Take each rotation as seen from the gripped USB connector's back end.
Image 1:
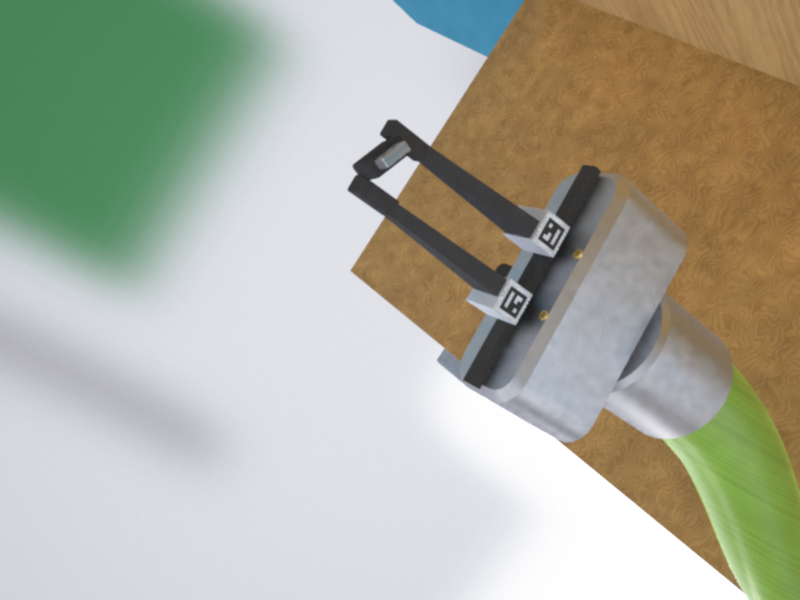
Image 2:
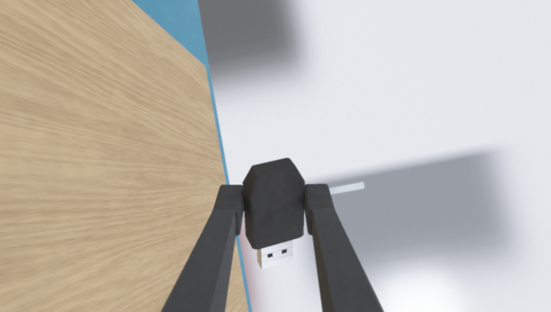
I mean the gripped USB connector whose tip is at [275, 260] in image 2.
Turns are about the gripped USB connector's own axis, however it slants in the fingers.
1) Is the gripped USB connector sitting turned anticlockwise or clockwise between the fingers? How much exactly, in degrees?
21.6° anticlockwise
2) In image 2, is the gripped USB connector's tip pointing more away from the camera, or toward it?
Away
